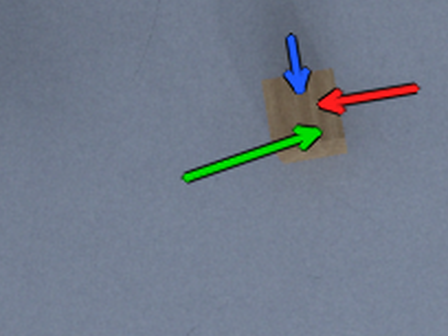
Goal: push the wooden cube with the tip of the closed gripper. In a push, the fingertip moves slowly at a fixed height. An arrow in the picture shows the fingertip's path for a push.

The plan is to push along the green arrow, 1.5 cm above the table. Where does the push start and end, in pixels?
From (186, 177) to (316, 132)

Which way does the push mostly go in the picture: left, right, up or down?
right

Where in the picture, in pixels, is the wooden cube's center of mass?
(306, 118)

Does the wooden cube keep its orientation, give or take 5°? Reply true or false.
false
